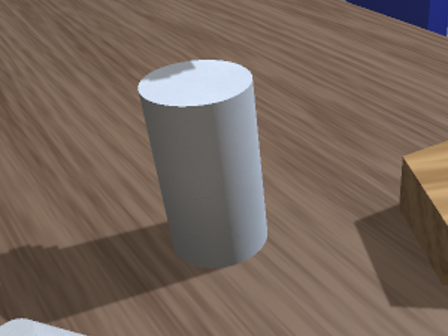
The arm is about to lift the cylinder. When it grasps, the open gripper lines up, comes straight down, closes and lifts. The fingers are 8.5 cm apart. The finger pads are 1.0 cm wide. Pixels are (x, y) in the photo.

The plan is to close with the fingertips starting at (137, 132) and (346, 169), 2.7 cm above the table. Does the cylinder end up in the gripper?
No
